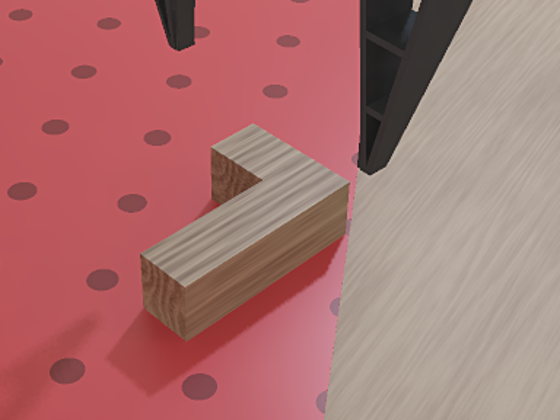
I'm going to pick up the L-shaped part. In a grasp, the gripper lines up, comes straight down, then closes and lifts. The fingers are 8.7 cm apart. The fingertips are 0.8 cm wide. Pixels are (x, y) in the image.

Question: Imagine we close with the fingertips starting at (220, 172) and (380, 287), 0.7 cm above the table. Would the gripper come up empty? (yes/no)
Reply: no
